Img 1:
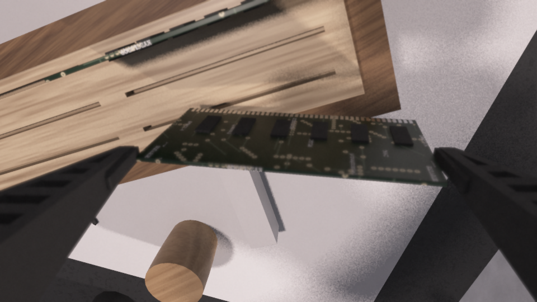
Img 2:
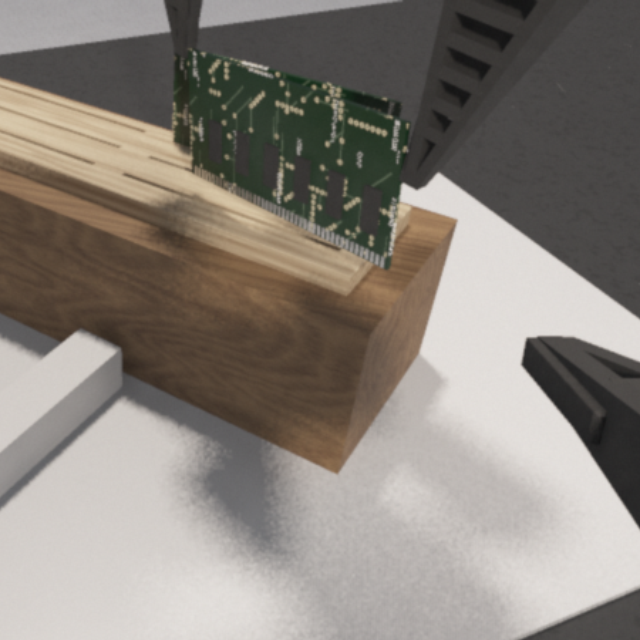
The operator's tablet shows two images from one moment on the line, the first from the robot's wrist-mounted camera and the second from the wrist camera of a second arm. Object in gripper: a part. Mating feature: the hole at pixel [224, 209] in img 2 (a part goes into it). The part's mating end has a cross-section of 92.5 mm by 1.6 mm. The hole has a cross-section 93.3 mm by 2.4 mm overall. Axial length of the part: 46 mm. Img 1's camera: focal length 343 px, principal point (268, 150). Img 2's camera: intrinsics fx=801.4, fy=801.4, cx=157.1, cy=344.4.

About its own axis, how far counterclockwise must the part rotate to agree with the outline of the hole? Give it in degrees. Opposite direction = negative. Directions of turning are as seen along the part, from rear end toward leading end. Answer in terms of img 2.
18

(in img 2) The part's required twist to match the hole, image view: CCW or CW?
CCW

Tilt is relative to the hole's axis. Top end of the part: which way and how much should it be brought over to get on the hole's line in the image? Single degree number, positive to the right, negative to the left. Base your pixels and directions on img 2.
4°

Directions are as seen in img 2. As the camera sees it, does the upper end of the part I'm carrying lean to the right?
No

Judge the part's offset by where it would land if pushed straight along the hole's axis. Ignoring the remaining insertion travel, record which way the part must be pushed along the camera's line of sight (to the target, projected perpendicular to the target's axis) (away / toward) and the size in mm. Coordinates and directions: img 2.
Away, 21 mm

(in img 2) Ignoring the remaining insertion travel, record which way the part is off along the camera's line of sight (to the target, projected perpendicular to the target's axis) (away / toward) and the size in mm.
Toward, 21 mm

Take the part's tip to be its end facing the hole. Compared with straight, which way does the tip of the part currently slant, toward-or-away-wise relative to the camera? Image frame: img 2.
Toward the camera
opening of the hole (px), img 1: (232, 102)
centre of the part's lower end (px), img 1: (296, 115)
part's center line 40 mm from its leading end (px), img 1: (282, 161)
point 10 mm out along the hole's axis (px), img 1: (228, 109)
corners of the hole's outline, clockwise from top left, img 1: (145, 126), (330, 70), (332, 75), (147, 130)
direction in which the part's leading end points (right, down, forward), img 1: [0.18, -0.45, 0.87]
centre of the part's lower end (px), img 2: (280, 216)
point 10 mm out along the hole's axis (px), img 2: (226, 185)
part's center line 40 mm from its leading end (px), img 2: (284, 100)
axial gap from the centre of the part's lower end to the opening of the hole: 11 mm
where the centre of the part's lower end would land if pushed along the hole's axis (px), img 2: (276, 244)
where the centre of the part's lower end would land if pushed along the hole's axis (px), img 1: (297, 106)

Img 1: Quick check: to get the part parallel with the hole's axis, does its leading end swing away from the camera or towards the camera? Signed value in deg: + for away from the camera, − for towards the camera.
2

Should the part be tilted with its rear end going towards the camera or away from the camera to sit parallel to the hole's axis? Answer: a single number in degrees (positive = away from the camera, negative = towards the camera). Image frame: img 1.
-2
